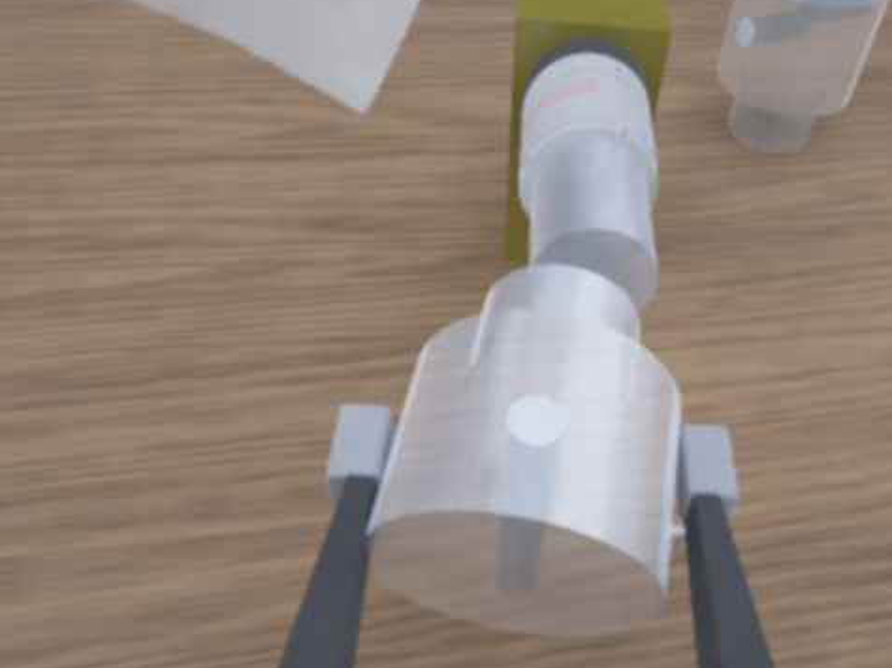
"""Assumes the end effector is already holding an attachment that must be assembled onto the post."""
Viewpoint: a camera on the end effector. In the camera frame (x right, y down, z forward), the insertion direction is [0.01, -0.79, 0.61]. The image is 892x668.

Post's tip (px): (593, 282)
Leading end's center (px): (561, 320)
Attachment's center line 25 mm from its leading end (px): (541, 428)
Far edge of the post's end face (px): (593, 329)
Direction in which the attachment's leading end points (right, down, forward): [0.16, -0.85, 0.51]
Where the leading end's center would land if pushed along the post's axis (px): (561, 287)
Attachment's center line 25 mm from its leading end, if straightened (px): (562, 420)
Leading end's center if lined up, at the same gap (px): (594, 315)
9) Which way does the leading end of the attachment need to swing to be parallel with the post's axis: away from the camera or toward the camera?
Away
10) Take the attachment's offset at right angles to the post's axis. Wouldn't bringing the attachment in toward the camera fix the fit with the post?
Yes
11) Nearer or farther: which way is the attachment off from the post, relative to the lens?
Farther
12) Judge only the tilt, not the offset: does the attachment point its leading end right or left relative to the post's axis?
Right
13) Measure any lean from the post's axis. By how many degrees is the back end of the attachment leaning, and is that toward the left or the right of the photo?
9°, toward the left.
